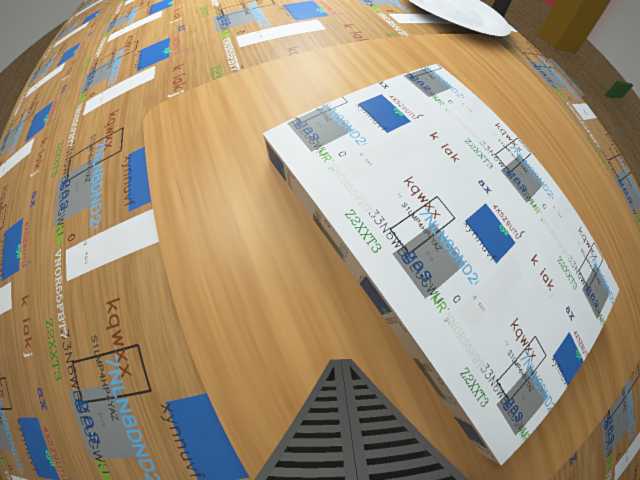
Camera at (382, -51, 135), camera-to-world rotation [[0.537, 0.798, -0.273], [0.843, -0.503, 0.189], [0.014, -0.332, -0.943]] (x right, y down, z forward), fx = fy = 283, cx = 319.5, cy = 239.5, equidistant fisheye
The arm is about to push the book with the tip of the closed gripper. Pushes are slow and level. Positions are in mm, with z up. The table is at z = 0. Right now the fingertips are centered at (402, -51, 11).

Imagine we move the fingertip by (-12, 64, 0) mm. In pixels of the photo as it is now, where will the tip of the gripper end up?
(437, 271)

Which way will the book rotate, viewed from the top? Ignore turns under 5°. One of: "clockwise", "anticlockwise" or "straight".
straight

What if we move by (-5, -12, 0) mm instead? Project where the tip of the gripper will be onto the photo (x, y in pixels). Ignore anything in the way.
(310, 379)

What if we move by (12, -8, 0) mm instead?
(339, 404)

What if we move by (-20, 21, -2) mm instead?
(354, 311)
